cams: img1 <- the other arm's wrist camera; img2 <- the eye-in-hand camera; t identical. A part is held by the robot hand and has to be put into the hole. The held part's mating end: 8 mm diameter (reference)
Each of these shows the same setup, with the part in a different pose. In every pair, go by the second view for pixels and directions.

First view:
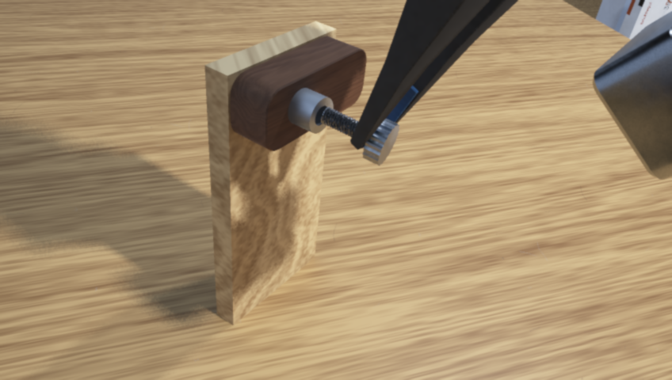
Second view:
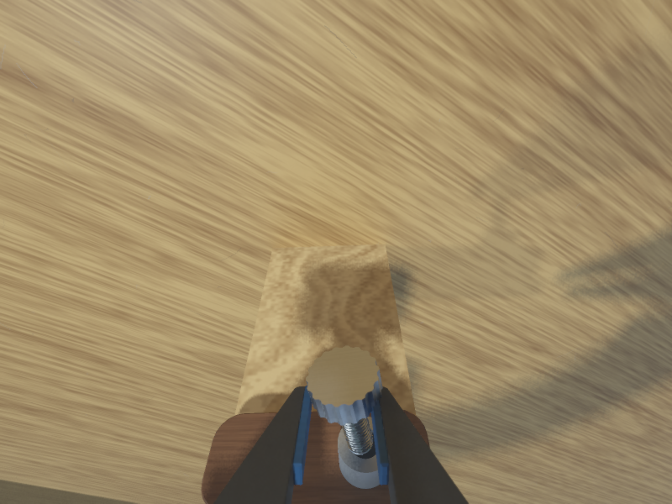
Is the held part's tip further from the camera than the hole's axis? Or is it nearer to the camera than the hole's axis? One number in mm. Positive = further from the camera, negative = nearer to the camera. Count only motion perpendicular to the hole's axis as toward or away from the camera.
0
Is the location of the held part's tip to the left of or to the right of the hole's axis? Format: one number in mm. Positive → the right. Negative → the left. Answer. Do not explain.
-1
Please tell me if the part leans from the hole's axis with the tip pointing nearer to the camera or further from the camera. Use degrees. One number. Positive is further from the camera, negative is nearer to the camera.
-6
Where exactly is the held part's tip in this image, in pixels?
(360,442)
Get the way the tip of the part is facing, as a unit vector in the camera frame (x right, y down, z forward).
[0.18, 0.84, 0.51]

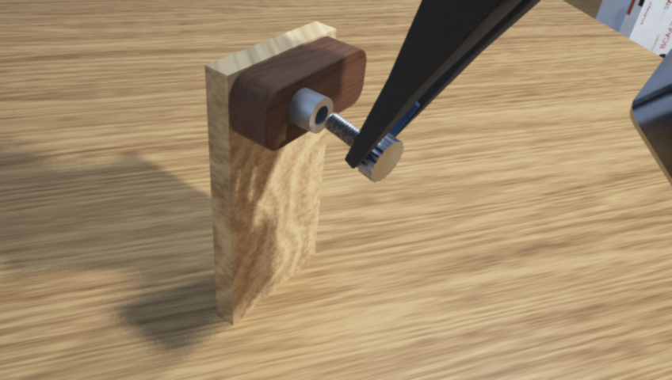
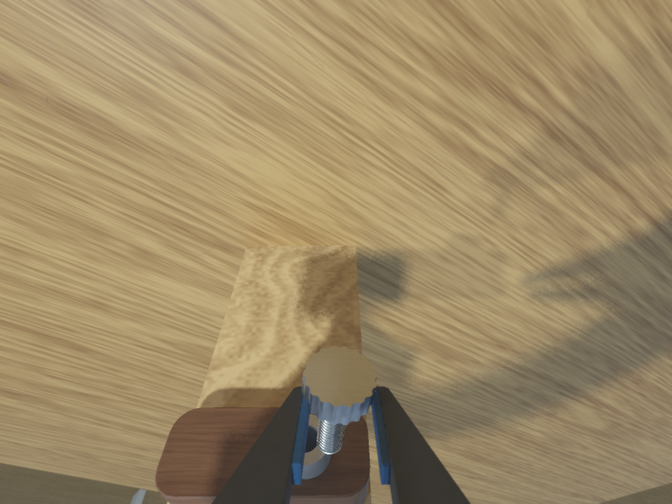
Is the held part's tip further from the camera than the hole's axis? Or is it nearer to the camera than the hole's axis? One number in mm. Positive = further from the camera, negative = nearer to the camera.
-7
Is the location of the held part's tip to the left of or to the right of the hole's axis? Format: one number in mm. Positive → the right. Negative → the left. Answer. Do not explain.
7
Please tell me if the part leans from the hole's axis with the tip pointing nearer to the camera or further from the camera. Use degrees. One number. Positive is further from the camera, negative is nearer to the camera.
-7
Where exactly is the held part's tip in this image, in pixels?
(329,442)
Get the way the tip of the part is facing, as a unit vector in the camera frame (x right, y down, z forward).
[-0.11, 0.84, 0.53]

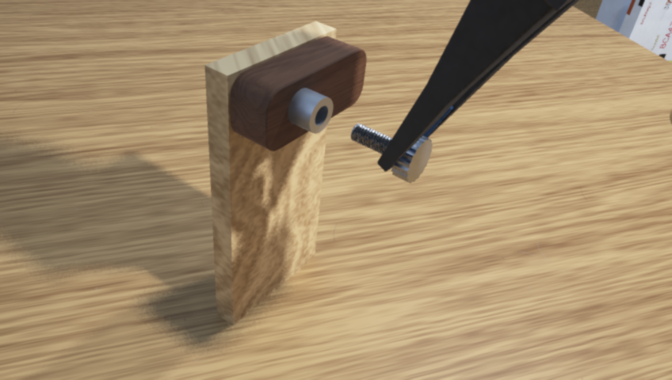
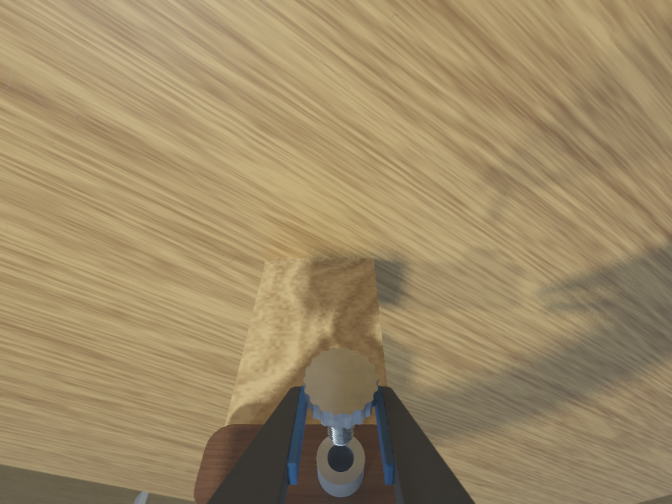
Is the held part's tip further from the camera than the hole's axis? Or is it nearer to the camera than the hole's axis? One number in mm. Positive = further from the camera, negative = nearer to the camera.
0
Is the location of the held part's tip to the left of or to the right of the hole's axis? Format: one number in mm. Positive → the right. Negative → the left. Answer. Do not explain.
0
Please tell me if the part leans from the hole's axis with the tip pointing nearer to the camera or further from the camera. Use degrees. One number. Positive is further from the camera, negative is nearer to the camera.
0
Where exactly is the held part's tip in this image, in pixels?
(340,433)
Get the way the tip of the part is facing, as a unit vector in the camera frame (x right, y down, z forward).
[0.00, 0.77, 0.64]

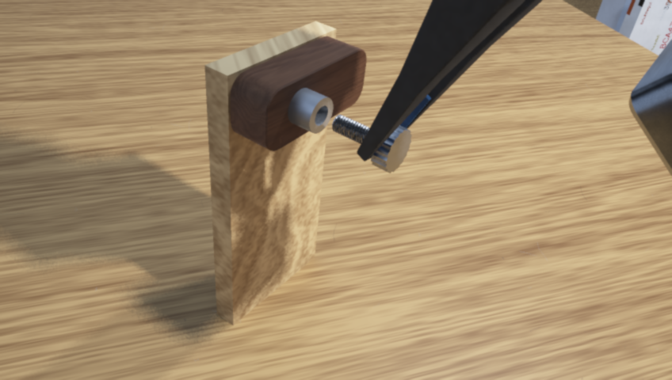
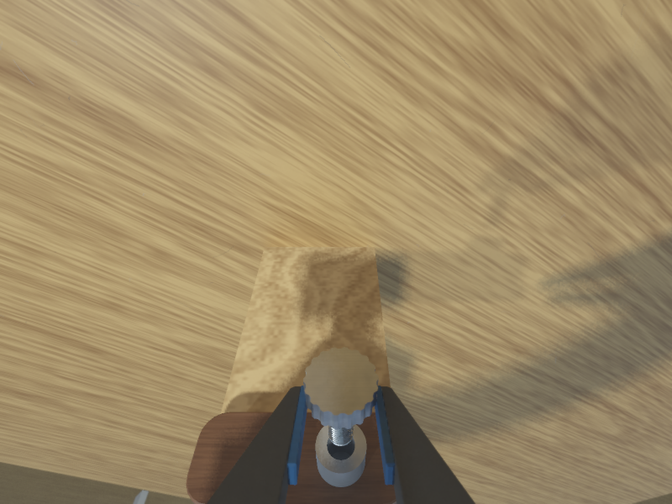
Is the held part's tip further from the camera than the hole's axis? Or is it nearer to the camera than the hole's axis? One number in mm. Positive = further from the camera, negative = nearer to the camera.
0
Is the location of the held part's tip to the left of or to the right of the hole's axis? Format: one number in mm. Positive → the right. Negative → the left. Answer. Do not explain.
0
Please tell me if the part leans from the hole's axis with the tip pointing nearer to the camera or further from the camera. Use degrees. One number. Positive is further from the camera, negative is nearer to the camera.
0
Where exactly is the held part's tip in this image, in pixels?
(340,433)
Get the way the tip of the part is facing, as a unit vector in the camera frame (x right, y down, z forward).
[0.00, 0.77, 0.64]

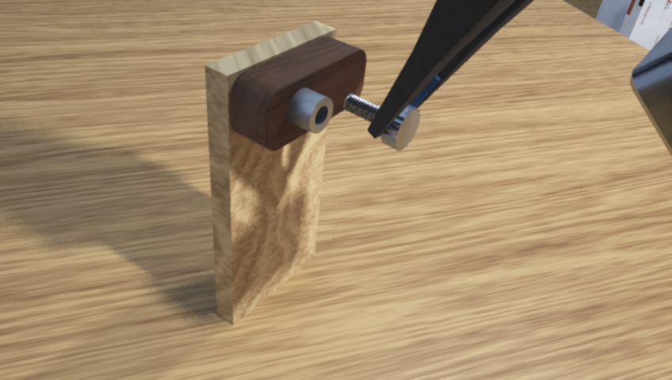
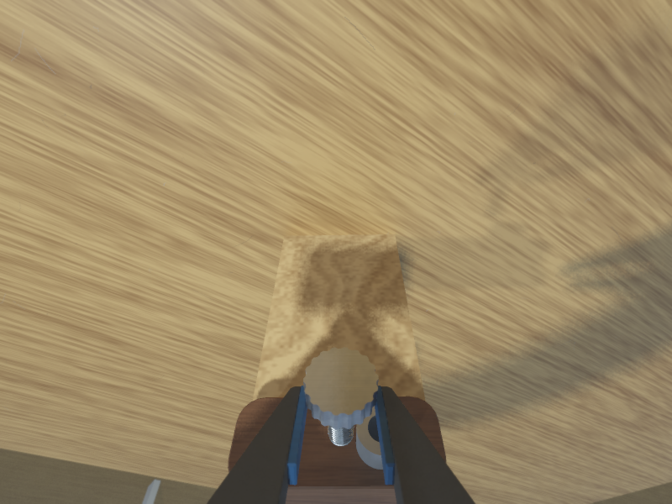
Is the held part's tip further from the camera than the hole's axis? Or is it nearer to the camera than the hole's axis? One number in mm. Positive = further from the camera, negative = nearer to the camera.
-5
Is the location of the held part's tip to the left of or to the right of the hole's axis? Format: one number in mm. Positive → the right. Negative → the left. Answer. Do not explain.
-13
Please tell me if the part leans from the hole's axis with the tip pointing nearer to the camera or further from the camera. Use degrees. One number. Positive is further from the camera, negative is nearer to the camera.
-1
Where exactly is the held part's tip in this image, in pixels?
(340,433)
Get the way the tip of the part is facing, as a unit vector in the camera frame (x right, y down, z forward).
[0.00, 0.77, 0.64]
